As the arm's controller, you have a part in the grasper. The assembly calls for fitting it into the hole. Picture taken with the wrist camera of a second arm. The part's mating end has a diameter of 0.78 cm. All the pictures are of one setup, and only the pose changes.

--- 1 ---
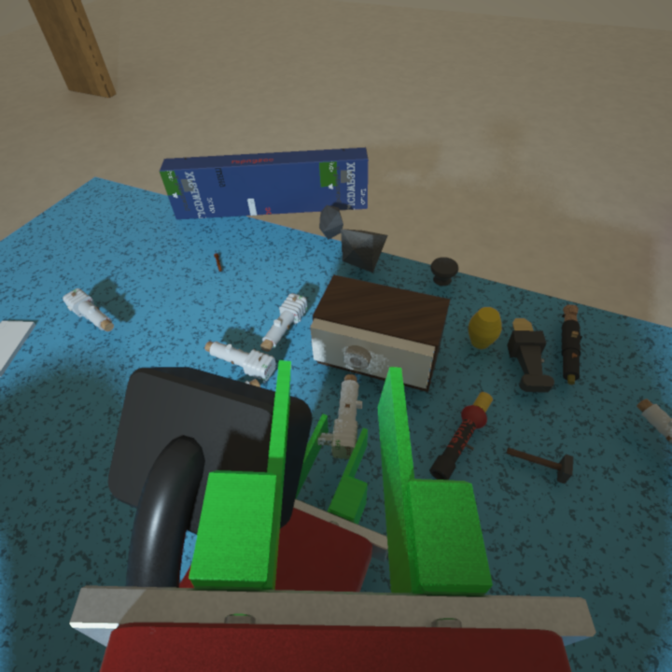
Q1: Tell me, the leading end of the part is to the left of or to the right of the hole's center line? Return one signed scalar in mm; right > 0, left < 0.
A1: 1.0

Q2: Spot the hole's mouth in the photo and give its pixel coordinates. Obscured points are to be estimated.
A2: (355, 361)

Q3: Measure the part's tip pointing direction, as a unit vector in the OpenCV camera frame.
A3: [0.10, -0.72, 0.68]

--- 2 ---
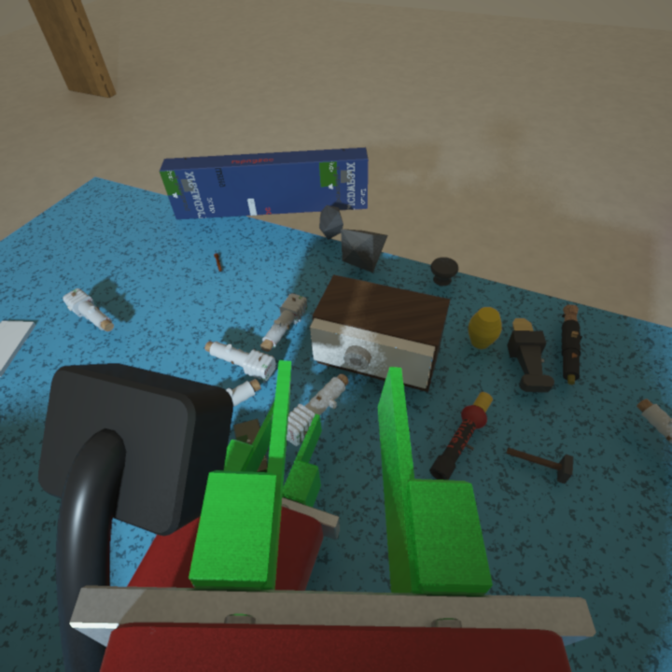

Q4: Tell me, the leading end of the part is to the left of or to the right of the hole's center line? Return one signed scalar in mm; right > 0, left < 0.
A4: -2.9

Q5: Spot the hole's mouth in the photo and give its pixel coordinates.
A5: (355, 361)

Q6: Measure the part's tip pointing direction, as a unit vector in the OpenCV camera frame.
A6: [0.61, -0.56, 0.55]

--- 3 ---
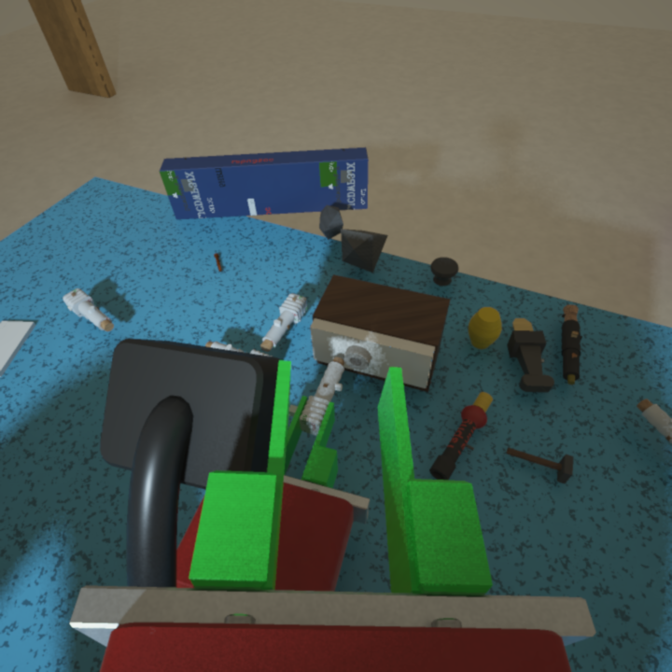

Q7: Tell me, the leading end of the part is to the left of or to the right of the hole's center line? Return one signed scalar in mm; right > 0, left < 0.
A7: -10.3

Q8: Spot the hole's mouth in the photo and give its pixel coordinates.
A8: (355, 361)

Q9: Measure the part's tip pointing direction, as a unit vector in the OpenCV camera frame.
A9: [0.33, -0.72, 0.61]

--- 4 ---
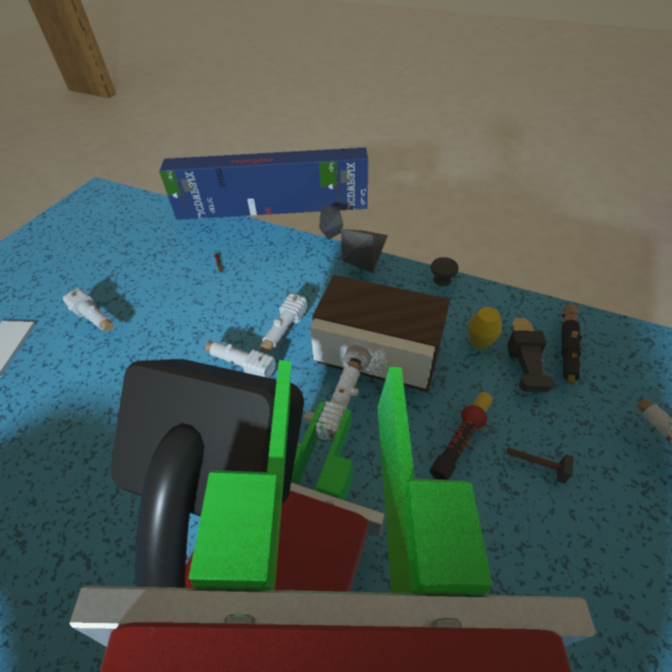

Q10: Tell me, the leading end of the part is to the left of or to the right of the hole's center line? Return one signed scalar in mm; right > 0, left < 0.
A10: 0.0

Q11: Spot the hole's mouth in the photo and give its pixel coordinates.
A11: (355, 361)

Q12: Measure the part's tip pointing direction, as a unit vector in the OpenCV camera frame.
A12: [0.33, -0.72, 0.61]

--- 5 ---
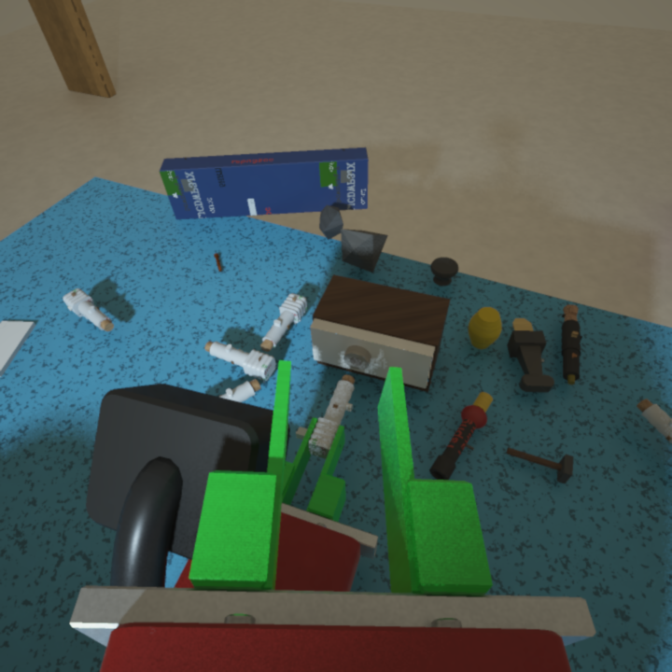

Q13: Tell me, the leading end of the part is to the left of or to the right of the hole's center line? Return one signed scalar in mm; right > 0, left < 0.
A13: -0.1

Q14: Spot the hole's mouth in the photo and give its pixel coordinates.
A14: (355, 361)

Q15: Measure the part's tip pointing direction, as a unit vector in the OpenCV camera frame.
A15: [0.33, -0.72, 0.61]
